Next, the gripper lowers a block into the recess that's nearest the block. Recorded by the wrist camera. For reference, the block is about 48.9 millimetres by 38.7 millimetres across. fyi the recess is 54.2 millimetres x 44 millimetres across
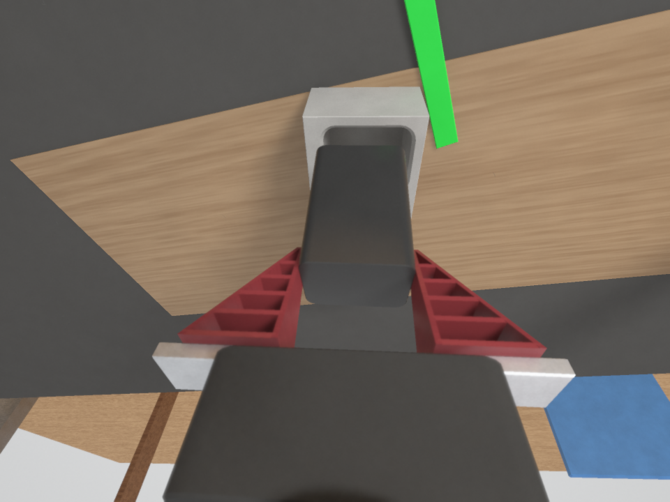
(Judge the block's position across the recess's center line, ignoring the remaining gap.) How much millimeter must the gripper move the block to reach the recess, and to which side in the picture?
4.0 mm to the right

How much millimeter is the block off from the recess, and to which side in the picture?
4.0 mm to the left

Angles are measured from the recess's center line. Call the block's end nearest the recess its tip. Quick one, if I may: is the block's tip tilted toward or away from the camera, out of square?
Toward

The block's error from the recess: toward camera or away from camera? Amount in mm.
Toward camera, 4.7 mm.

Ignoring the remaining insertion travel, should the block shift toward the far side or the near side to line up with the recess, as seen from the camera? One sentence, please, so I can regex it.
It should shift toward the far side.
